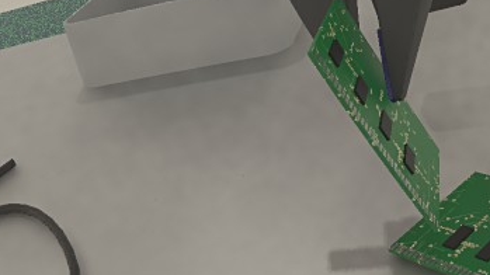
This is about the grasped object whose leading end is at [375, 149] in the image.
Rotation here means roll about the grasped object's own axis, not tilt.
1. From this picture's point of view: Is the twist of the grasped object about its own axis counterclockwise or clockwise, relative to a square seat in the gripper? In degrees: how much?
counterclockwise, 15.6 degrees
